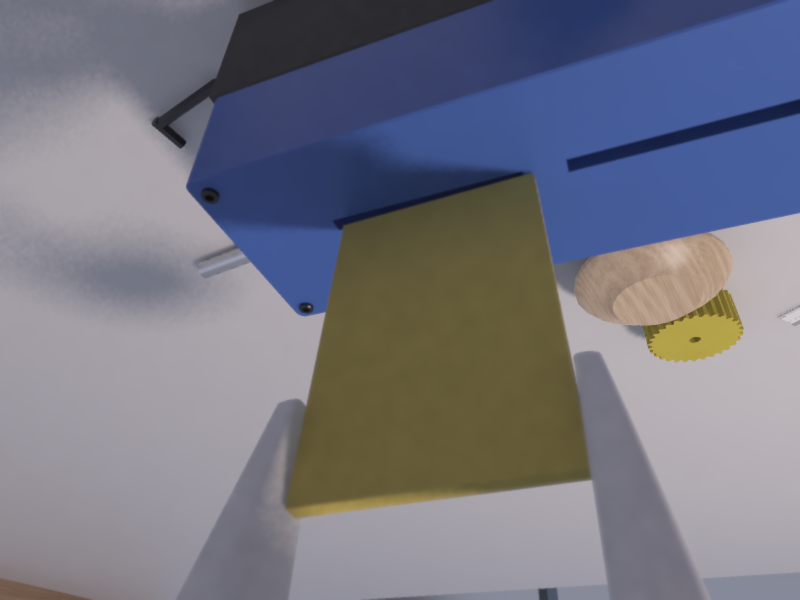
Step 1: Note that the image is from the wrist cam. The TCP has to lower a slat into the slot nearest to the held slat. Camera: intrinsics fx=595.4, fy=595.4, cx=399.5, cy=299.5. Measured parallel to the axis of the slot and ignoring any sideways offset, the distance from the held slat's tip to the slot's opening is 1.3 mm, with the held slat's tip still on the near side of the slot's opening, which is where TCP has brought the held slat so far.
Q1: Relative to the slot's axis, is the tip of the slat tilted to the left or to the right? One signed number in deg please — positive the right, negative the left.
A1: +1.3

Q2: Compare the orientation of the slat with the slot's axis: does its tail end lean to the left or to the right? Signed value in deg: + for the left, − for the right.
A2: +1.3

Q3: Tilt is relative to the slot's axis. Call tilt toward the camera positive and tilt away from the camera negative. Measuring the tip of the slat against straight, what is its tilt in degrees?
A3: -9.9°

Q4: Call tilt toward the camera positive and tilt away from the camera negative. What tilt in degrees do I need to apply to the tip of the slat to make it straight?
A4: +9.9°

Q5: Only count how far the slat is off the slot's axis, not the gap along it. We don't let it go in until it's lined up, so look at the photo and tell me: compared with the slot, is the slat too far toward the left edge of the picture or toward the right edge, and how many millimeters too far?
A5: Toward the right edge, 3.0 mm

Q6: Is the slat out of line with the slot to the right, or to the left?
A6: right
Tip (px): (436, 205)
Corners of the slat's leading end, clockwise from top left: (343, 225), (533, 172), (536, 184), (349, 235)
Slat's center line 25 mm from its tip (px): (435, 267)
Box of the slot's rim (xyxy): [332, 171, 525, 230]
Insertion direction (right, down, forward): [0.03, -0.80, 0.60]
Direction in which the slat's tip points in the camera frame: [0.06, -0.69, 0.72]
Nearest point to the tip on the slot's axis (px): (425, 206)
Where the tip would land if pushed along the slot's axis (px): (436, 202)
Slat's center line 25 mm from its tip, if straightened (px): (437, 279)
